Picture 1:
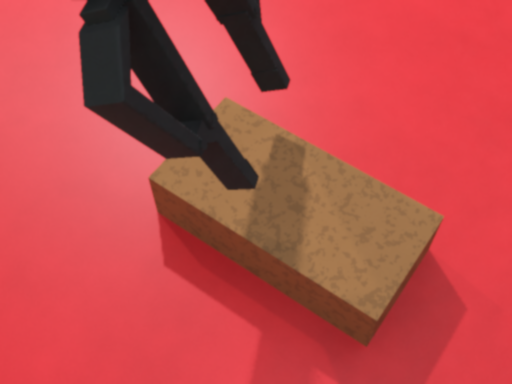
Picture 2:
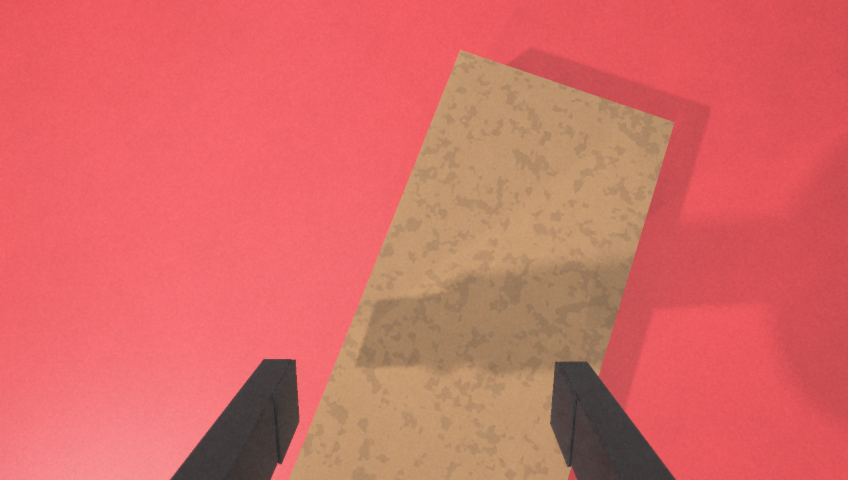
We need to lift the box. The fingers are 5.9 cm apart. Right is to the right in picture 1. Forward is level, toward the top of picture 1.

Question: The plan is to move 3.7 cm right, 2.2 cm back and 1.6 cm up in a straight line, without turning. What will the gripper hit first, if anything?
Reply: Nothing
